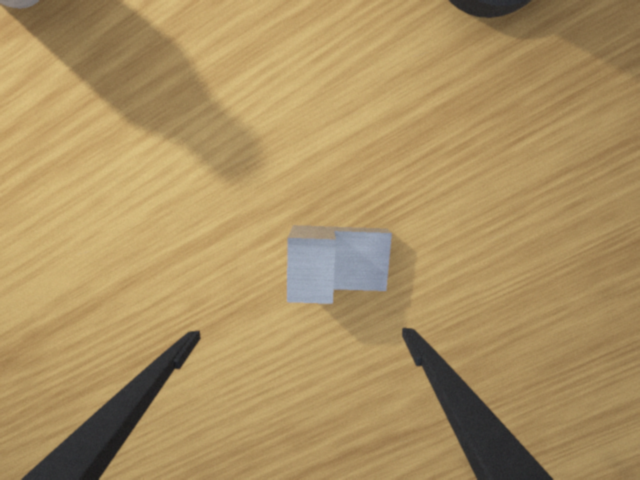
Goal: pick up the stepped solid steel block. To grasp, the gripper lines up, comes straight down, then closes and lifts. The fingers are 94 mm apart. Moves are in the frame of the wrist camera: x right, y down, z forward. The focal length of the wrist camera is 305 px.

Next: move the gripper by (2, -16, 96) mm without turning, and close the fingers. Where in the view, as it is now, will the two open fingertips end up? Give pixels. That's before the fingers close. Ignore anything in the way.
(251, 275) and (371, 273)

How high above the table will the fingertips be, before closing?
19 mm

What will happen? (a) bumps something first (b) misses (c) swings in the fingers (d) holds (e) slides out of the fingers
d
